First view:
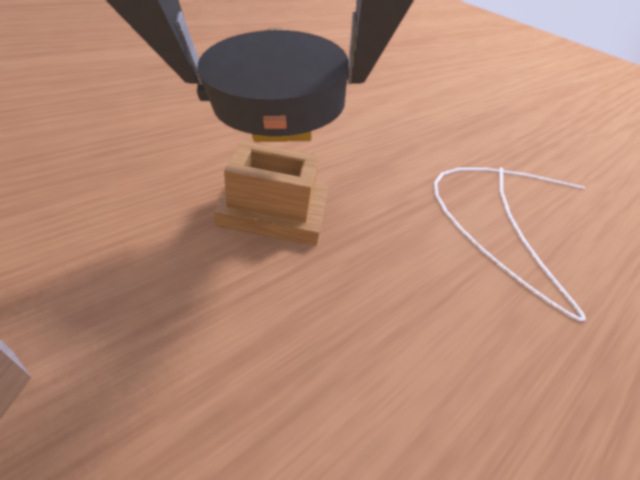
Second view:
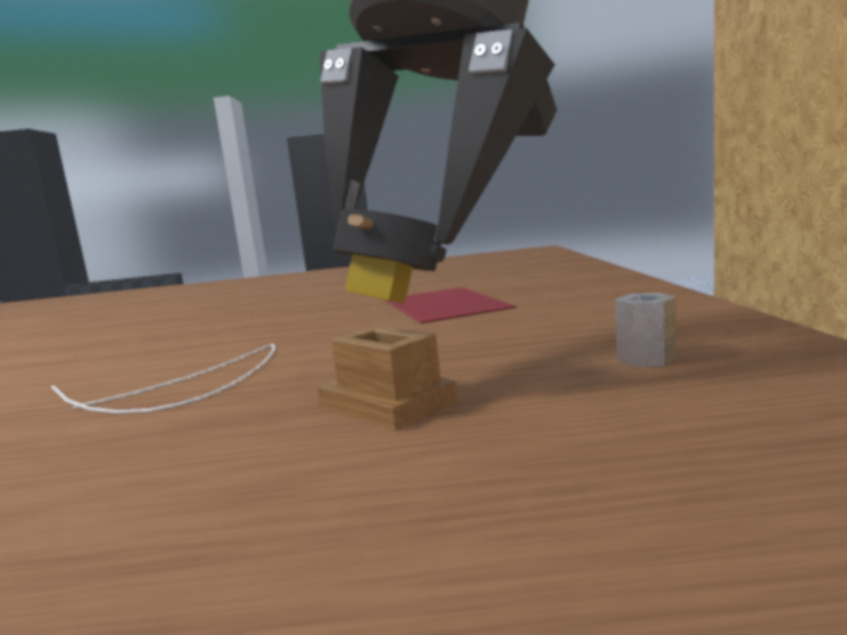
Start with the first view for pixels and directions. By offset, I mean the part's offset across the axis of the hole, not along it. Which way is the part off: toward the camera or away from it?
Toward the camera, 1 mm.
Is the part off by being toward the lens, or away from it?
Toward the lens, 1 mm.
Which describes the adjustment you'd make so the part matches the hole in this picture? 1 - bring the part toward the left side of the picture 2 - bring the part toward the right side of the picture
1
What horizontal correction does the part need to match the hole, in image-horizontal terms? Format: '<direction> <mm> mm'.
left 3 mm
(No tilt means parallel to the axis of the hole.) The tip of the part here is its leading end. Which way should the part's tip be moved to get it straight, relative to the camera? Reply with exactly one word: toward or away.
toward
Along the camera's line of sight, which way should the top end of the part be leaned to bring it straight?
Away from the camera
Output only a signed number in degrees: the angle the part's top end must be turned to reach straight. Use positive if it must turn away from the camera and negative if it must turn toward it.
20
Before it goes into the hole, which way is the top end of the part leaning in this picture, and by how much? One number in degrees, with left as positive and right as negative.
8°
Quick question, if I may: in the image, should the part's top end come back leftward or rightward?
It should come back 8° rightward.
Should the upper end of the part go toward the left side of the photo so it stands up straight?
No
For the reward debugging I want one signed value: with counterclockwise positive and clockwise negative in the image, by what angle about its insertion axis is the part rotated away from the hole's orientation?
11°
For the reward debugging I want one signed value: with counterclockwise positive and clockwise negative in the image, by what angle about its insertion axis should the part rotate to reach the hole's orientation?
-11°
